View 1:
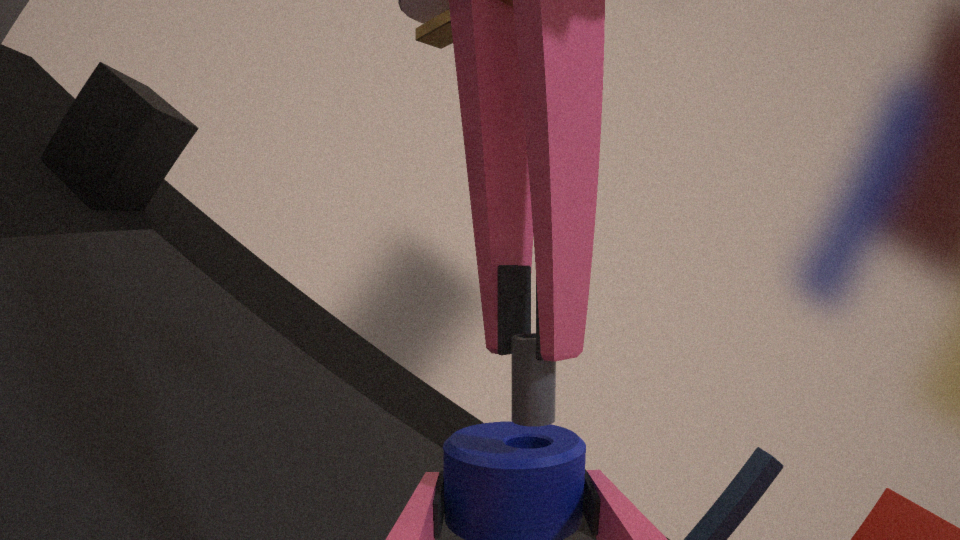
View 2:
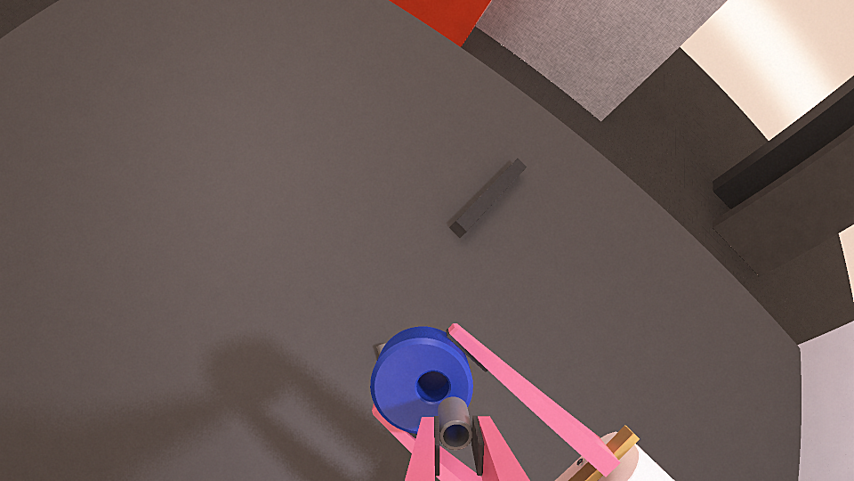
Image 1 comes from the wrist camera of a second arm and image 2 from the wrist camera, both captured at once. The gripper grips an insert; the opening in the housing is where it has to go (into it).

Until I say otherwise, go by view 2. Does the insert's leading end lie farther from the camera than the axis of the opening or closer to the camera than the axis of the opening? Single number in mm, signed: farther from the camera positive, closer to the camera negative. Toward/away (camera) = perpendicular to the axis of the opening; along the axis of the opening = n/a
+7.8
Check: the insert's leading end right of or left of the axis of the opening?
right
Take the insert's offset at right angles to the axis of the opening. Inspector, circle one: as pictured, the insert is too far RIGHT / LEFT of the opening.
Right
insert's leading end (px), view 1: (533, 420)
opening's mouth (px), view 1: (528, 440)
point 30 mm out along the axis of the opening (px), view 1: (529, 347)
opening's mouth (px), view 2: (432, 387)
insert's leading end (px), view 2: (452, 410)
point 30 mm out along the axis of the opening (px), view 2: (433, 412)
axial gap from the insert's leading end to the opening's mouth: 9.8 mm
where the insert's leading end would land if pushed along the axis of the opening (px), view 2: (451, 402)
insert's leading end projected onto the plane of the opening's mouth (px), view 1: (532, 451)
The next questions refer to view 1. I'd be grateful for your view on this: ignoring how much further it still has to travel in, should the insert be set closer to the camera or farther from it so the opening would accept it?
farther
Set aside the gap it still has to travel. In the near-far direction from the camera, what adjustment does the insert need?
Move it farther from the camera.
